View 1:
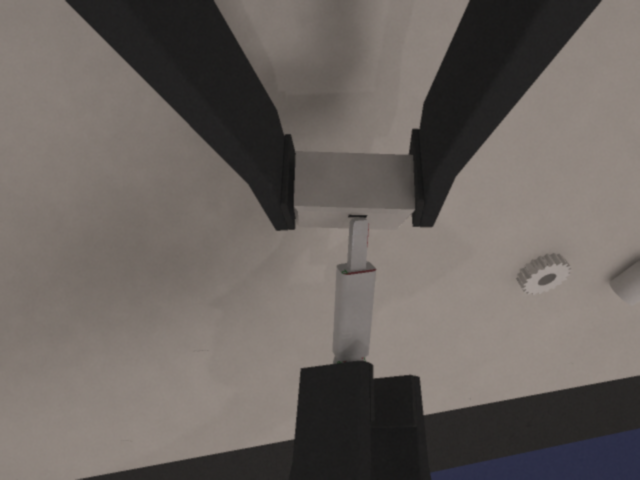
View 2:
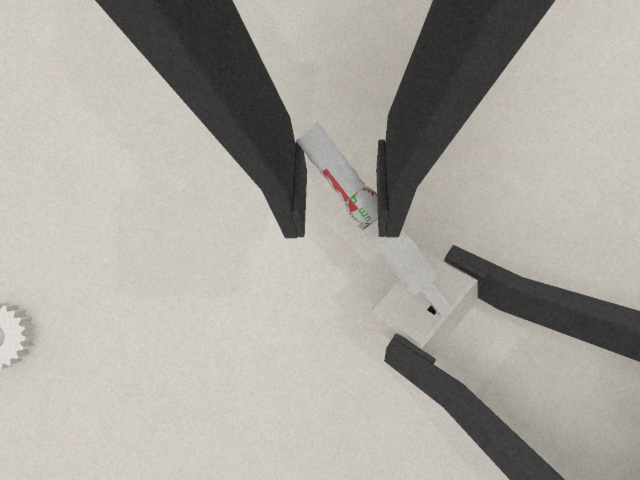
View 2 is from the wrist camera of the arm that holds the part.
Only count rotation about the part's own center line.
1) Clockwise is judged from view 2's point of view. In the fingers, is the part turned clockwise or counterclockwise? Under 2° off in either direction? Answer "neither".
counterclockwise
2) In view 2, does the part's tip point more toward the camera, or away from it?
away
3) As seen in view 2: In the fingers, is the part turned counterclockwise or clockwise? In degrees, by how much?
counterclockwise, 18°
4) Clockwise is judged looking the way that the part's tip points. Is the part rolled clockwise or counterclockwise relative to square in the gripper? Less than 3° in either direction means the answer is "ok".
counterclockwise
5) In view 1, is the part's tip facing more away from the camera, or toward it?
toward
